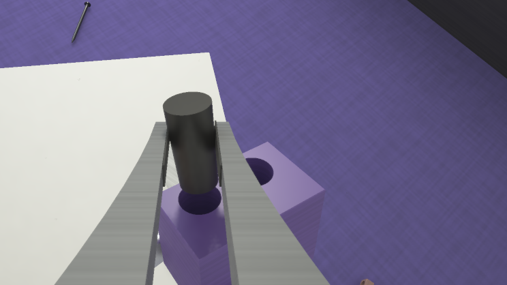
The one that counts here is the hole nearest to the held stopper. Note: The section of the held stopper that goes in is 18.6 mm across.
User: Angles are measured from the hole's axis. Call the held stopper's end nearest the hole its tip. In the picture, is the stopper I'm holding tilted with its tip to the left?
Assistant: No
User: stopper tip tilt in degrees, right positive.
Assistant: 3
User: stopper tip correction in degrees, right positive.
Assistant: -3
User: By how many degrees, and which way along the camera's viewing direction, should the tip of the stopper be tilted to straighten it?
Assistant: 8° away from the camera
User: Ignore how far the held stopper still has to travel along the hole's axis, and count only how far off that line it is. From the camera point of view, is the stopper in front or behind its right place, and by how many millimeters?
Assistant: Behind, 2.8 mm
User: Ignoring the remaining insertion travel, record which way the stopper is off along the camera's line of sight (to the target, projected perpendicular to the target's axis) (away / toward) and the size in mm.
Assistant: Away, 2.8 mm
